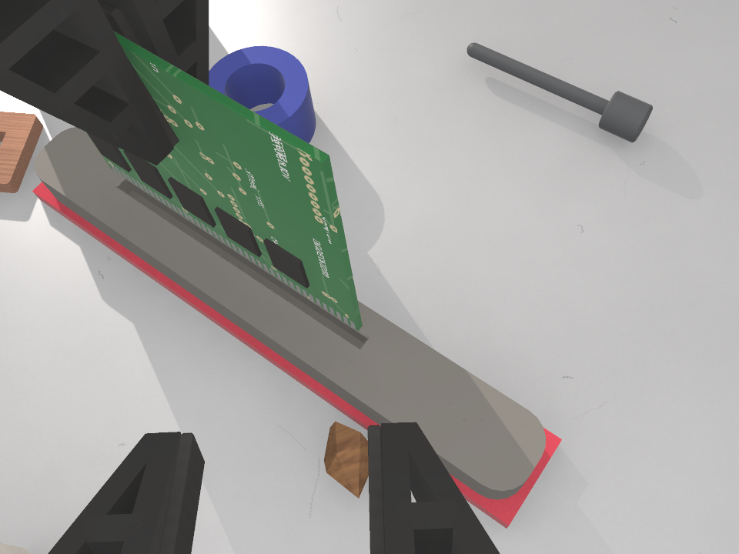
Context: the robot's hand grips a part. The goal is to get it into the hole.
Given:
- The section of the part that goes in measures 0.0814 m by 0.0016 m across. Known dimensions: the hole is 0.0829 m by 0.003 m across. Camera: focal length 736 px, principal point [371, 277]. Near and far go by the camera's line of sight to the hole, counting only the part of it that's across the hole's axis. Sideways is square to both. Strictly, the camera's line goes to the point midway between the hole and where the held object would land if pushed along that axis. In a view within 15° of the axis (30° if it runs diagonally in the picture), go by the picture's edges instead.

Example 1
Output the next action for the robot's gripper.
It's lined up and straight, so push it straight in.

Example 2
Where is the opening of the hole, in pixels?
[234, 257]

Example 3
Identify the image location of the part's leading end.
[228, 242]

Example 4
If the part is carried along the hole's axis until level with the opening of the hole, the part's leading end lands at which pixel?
[236, 257]
